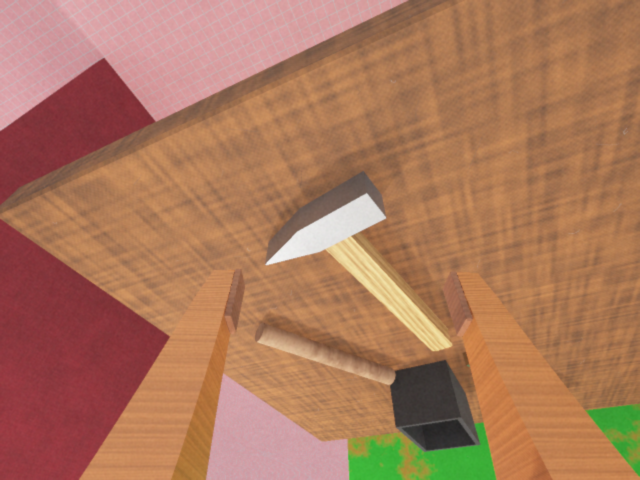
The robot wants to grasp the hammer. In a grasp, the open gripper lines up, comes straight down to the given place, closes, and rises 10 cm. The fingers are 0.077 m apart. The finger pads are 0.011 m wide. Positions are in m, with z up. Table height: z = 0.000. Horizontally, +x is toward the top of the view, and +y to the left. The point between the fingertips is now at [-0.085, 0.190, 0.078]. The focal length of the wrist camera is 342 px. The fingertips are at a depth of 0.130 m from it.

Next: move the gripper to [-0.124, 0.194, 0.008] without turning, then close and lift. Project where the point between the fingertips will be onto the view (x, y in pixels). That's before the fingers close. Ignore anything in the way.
[329, 228]

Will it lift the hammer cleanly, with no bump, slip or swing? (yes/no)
yes

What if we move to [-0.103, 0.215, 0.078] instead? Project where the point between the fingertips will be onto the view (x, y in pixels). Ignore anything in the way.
[282, 305]

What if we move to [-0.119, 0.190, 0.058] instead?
[339, 290]

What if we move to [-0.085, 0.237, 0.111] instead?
[200, 361]

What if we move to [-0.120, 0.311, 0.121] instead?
[14, 429]
